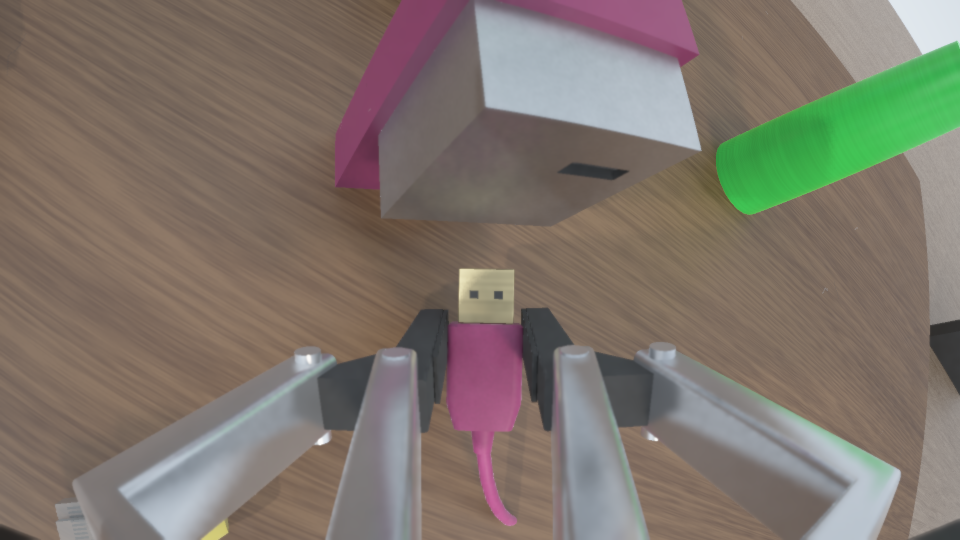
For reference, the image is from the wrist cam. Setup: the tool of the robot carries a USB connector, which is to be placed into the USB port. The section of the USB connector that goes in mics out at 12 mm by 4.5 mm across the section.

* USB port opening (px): (594, 171)
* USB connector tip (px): (486, 268)
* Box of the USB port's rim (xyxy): [555, 161, 630, 180]
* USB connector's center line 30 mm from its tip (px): (483, 403)
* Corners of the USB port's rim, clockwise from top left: (555, 172), (573, 161), (630, 170), (612, 180)
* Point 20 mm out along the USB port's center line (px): (611, 290)
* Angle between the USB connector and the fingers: 76.0 degrees
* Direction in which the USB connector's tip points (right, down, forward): [0.02, -1.00, 0.04]
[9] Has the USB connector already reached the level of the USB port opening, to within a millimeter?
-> No
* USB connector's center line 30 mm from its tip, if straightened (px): (499, 405)
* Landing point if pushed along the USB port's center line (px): (483, 232)
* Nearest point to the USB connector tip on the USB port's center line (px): (601, 219)
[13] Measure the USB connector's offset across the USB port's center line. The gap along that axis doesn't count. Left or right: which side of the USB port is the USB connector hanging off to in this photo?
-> left
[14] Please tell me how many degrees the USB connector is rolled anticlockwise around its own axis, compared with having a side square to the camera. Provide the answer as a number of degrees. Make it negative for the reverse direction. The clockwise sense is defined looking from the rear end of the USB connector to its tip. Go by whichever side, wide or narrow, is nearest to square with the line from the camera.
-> -0.1
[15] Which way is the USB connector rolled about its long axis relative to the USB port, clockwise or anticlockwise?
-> Anticlockwise
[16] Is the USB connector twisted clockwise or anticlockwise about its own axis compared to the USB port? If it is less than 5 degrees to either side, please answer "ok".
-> Anticlockwise
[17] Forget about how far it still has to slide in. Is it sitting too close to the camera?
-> No
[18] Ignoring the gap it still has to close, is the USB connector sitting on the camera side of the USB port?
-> No
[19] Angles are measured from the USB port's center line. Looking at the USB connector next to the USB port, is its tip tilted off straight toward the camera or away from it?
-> Its tip is tilted off toward the camera.
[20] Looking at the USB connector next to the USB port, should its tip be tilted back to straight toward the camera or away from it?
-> Its tip should be tilted back away from the camera.
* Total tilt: 10.9 degrees
